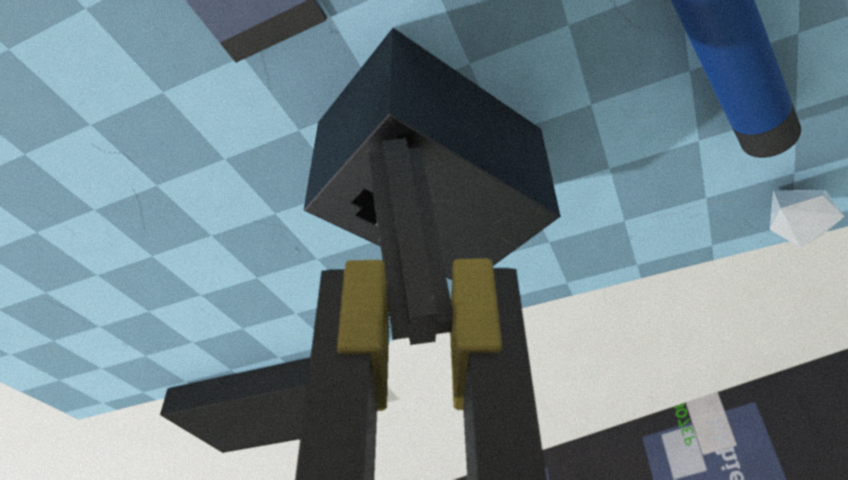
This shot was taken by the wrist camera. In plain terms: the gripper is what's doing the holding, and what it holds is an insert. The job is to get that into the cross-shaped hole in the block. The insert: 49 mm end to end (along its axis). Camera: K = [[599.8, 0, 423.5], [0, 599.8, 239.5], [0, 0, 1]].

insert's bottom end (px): (395, 158)
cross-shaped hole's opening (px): (379, 206)
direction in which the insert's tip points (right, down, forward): [-0.15, -0.81, 0.57]
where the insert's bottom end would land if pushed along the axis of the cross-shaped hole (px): (395, 149)
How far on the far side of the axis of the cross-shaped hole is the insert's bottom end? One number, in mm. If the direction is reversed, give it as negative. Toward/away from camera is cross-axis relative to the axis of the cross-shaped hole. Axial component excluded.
-21.6
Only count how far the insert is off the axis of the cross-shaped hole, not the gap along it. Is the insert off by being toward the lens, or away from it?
Toward the lens, 21.6 mm.
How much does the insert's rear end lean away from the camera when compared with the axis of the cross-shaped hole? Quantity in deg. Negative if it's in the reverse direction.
5
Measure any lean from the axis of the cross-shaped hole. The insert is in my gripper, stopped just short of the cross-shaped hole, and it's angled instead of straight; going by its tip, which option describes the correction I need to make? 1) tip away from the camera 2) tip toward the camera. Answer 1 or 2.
1
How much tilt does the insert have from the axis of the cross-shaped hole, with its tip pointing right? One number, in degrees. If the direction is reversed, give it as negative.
-8
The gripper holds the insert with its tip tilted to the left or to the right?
The tip is tilted to the left.
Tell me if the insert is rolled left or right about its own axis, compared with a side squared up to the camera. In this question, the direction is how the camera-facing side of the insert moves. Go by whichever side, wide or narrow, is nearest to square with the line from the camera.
right
